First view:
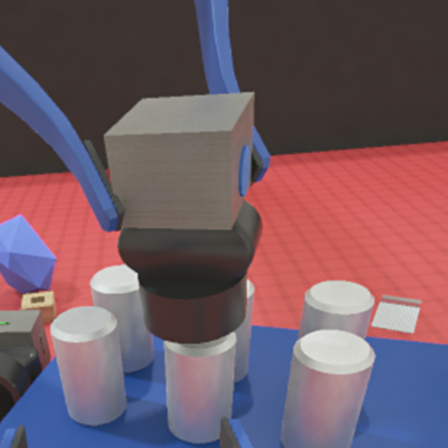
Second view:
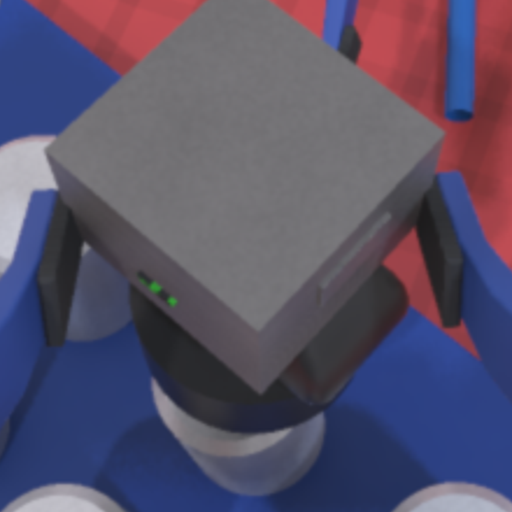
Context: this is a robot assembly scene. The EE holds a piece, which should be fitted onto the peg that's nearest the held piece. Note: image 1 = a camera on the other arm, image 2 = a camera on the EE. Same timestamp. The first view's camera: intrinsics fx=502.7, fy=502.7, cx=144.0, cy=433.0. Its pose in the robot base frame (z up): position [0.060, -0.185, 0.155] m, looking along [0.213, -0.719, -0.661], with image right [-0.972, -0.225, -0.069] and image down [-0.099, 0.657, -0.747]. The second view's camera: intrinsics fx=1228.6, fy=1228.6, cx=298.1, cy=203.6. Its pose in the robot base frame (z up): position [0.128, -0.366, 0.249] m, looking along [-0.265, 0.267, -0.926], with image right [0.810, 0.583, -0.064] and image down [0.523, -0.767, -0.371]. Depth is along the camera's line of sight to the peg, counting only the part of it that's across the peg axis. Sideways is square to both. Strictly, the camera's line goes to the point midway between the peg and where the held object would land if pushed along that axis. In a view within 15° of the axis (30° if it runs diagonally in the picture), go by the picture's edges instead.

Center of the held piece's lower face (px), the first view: x=194, y=313
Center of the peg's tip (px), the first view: x=199, y=332
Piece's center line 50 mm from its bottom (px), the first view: x=184, y=148
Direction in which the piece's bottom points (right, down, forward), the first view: [0.12, 0.69, 0.72]
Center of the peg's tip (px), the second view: x=231, y=372
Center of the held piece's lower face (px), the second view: x=254, y=322
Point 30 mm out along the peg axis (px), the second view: x=205, y=317
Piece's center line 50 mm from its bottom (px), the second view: x=247, y=174
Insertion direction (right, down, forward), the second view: [0.06, 0.37, 0.93]
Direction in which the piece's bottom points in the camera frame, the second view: [-0.02, 0.42, 0.91]
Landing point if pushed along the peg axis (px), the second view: x=260, y=341
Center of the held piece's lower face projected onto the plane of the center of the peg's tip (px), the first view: x=194, y=341
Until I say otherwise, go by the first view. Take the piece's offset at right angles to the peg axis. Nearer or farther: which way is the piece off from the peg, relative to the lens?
Nearer
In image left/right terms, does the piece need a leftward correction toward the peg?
No
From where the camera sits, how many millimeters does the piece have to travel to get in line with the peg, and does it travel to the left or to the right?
1.9 mm, to the right
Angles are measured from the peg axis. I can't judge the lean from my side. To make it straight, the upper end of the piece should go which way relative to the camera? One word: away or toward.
away
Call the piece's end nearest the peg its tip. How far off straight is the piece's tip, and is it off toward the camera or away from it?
4.8°, away from the camera
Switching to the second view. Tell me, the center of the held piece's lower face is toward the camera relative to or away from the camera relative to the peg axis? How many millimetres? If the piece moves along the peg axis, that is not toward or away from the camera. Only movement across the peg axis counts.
Away, 2.7 mm
